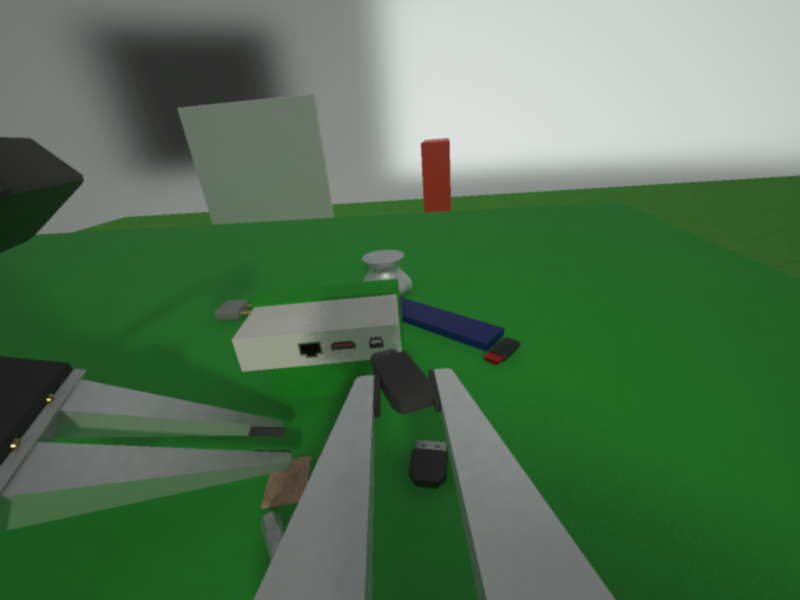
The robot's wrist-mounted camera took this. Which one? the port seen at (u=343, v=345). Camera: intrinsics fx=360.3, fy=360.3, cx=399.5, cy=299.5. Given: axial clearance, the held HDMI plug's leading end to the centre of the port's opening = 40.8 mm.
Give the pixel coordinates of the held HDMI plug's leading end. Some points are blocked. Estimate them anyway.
[383, 354]
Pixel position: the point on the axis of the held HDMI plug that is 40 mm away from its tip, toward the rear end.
[412, 396]
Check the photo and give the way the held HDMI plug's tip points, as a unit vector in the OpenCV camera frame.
[-0.32, -0.27, 0.91]
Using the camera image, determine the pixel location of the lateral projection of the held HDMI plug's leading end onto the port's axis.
[335, 388]
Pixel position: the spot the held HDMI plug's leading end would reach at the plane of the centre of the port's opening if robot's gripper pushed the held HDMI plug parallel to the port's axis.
[383, 316]
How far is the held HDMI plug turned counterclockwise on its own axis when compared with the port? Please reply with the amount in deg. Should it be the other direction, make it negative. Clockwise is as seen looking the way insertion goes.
0.0
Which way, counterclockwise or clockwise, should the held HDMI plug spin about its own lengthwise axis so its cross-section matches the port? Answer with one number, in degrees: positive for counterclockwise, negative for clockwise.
0.0
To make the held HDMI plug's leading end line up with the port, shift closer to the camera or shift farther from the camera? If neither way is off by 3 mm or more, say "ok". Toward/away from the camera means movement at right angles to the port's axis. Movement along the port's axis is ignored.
farther
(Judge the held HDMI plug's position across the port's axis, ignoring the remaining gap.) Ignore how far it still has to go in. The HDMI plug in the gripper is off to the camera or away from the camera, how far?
To the camera, 22.8 mm.
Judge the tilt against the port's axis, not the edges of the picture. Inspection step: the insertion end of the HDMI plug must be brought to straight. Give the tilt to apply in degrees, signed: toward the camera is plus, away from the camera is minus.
10.5°
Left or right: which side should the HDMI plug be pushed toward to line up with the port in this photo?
left
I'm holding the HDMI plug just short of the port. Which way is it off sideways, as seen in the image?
Right.
